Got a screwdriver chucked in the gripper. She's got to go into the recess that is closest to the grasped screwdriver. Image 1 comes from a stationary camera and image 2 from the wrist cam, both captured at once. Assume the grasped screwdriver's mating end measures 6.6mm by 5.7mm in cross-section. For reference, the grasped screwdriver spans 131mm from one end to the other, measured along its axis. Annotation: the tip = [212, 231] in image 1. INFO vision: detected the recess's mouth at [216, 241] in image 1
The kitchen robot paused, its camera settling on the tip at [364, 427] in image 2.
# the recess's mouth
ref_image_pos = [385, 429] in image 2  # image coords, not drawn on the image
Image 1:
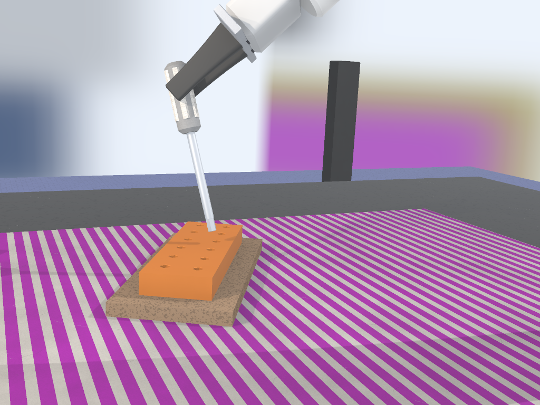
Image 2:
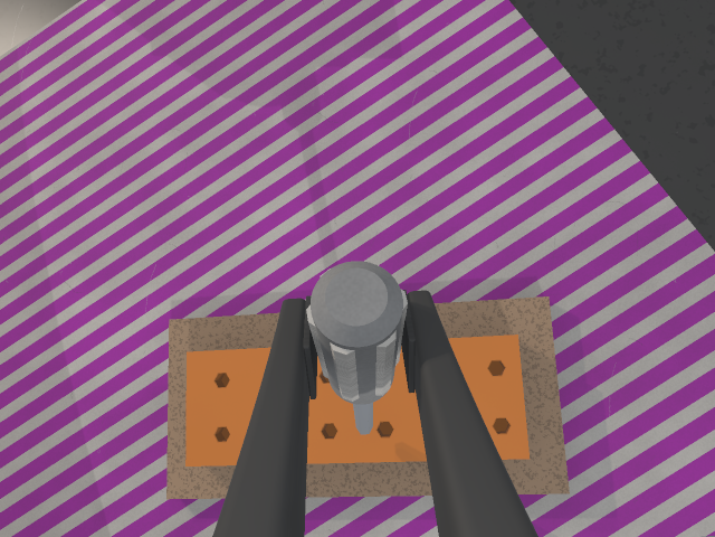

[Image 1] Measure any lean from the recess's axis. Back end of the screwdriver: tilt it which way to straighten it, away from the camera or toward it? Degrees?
Toward the camera, 11°

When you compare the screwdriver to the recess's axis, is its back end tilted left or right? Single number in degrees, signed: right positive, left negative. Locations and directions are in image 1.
-14

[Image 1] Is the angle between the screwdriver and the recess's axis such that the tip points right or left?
Right

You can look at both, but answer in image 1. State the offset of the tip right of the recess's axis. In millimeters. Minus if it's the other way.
-3.3

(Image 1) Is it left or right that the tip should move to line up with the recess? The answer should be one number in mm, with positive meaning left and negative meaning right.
-3.3

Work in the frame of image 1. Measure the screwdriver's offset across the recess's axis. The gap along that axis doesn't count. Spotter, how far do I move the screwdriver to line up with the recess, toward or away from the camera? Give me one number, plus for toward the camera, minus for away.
-6.5 mm
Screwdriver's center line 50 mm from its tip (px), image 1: [198, 167]
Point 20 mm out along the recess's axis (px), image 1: [217, 216]
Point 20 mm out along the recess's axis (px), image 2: [379, 435]
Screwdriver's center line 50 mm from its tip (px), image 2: [362, 397]
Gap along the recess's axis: 9.8 mm
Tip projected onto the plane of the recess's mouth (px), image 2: [367, 424]
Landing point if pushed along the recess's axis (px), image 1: [212, 243]

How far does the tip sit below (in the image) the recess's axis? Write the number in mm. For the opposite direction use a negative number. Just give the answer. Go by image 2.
-1.9

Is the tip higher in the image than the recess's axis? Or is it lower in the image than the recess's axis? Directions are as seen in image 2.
Higher

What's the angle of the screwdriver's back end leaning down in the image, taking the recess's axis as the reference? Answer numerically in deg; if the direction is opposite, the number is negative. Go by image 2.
-16

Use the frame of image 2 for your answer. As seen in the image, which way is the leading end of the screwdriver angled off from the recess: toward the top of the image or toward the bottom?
bottom
